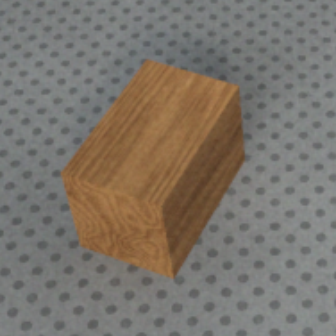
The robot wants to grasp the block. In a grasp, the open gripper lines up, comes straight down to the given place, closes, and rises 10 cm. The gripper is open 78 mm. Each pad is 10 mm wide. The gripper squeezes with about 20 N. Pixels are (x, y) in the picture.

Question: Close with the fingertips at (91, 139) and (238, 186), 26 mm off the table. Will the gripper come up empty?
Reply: No
